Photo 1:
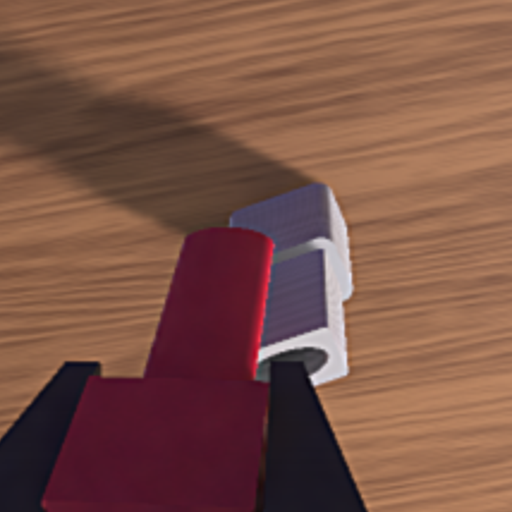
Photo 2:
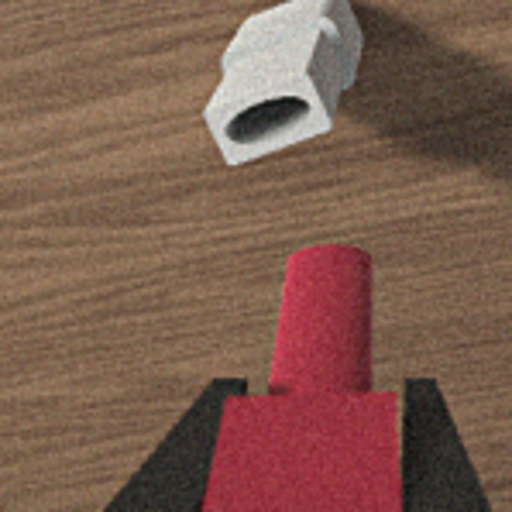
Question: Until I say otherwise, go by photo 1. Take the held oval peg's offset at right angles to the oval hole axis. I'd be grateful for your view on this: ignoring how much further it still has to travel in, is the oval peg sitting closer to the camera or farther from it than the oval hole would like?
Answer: closer
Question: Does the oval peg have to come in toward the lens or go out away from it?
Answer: out
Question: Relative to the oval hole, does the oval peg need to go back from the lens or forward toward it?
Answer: Back from the lens, 22.3 mm.
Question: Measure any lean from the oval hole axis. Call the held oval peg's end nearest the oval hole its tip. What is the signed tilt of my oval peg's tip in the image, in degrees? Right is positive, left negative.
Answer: 2.9°
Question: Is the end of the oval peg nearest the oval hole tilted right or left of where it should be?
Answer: right
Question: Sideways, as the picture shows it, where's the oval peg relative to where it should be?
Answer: Too far left
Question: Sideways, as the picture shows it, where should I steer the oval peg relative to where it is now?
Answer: Further right
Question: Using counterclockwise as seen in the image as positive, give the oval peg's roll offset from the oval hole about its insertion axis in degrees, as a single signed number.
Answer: -21.4
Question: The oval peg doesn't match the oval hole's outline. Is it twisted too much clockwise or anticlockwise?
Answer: clockwise
